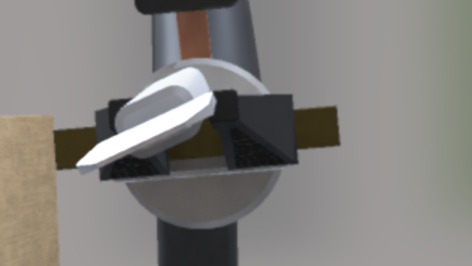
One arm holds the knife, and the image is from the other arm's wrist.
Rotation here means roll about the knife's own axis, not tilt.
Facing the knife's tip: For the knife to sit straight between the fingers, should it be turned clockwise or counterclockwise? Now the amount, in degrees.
20 degrees clockwise

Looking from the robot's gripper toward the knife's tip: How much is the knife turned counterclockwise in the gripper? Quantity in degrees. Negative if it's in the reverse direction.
-20

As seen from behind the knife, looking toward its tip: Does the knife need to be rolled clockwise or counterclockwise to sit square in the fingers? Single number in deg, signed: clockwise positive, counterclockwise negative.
-20
